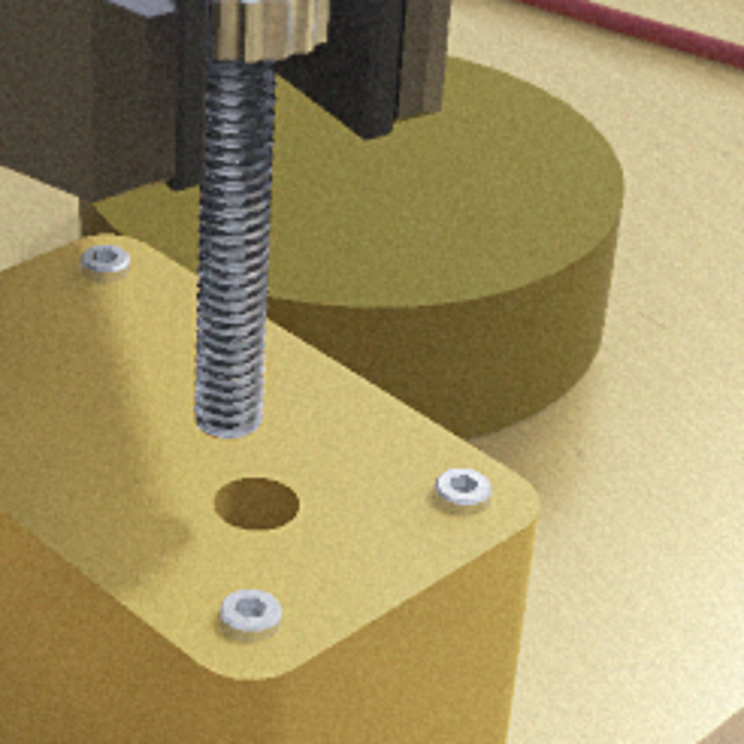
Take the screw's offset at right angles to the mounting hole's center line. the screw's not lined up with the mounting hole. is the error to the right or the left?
to the left

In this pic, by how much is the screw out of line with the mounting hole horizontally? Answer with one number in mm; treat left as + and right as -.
+2.3 mm

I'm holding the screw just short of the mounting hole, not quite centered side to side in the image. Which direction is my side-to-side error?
Leftward.

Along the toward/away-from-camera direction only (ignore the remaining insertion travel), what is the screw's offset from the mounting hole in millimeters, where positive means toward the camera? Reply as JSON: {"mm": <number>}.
{"mm": 1.9}

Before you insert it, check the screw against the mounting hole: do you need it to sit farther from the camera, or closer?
Farther
